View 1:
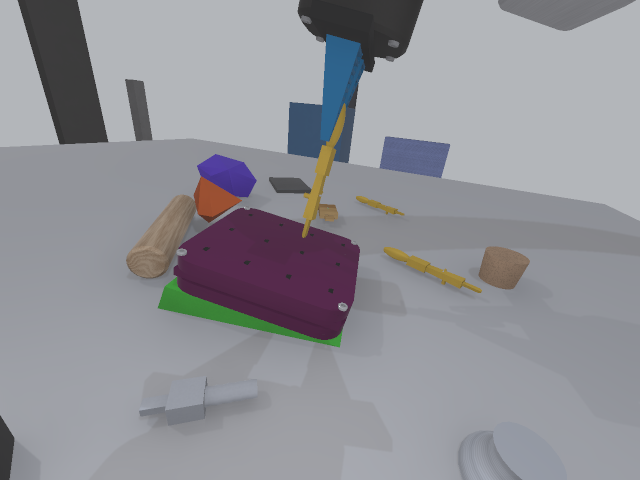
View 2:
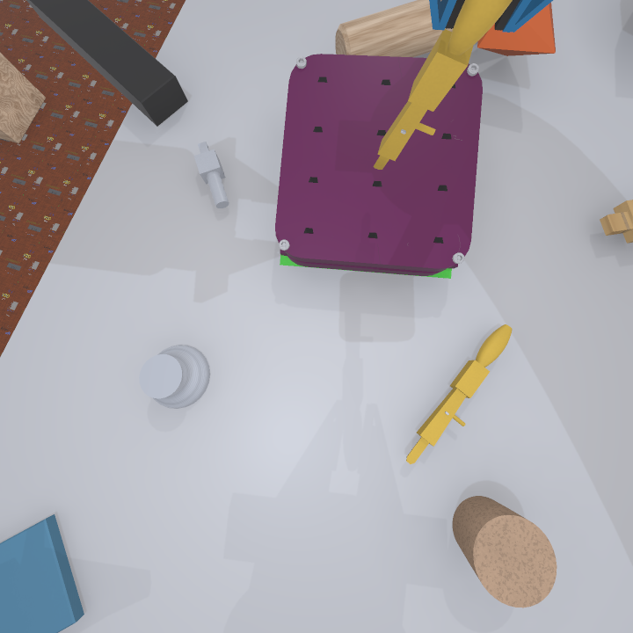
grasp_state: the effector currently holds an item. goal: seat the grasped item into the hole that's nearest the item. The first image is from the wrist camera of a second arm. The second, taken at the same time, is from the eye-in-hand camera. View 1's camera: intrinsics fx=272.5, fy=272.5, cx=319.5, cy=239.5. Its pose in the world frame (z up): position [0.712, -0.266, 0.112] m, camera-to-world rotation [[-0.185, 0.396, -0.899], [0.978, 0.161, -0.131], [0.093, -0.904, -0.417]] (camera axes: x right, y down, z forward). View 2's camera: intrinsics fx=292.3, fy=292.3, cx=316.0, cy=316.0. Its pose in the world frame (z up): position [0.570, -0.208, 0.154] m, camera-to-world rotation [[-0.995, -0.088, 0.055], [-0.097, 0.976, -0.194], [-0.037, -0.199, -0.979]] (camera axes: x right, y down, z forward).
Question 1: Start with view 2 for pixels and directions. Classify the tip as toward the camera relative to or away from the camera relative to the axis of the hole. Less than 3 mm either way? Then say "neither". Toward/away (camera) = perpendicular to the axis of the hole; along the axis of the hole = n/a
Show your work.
View 2: tip at [377, 167], hole at [377, 183]
View 1: tip at [303, 237], hole at [301, 252]
Let g be the gap along the axis, d the offset away from view 2's camera, and s the offset to the right in view 2
s ≈ -2.2 mm
In view 2 it looks 6.2 mm out along the axis: 0.46 g + 0.89 d + 0.01 s = 6.2
In view 1 it looks 9.6 mm out along the axis: 0.87 g + 0.16 d + 0.46 s = 9.6
Solving: g = 12.1 mm, d = 0.8 mm
Answer: neither
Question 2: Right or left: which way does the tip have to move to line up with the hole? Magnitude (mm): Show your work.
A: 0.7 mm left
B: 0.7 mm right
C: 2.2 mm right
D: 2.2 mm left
Tip at [377, 167], hole at [377, 183]
Gap along the axis ≈ 12.0 mm
Pushed straight in, it lands at [373, 181]
Its miss has a component of 4.6 px left
Scale that way ≈ 2.08 px/mm
Offset = 4.6 / 2.08 = 2.2 mm
Answer: C
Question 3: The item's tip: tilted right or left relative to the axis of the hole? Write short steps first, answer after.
Tip at [377, 167]
50 mm back along its center line: [440, 71]
If it were straight, that would be at [405, 67]
The difference has a component of 34.0 px right
At about 3.7 px/mm, that's 34.0 / 3.7 = 9.2 mm
Its back end leans asin(9.2 / 50) = 11° that way, so its tip points left
Answer: Left
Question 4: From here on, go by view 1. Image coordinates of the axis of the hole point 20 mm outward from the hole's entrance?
[309, 225]
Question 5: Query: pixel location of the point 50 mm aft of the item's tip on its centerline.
[325, 159]
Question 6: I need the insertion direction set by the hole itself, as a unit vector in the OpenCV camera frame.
[-0.25, 0.86, 0.43]
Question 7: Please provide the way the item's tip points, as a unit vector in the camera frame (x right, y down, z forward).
[-0.28, 0.92, 0.26]
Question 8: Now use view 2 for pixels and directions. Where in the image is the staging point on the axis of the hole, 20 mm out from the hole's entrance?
[384, 160]
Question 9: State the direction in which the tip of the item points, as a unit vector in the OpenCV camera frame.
[-0.14, 0.02, 0.99]
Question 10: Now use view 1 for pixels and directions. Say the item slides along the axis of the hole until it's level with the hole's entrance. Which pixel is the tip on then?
[299, 253]
